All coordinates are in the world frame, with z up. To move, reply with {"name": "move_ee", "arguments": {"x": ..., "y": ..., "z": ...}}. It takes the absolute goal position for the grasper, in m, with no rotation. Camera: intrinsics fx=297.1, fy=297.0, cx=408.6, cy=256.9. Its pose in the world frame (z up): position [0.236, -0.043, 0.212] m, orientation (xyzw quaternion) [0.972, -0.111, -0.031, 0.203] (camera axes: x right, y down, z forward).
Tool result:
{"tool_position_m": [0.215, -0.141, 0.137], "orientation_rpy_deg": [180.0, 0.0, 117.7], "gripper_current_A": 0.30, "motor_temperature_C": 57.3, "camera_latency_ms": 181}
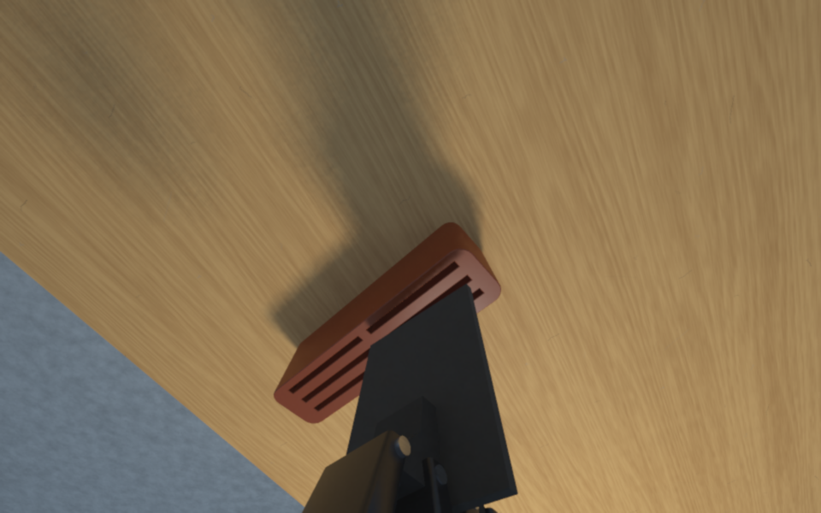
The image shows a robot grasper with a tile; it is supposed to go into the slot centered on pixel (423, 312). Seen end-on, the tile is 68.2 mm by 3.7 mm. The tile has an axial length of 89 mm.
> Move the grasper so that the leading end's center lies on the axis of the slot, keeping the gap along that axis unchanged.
{"name": "move_ee", "arguments": {"x": 0.218, "y": -0.146, "z": 0.137}}
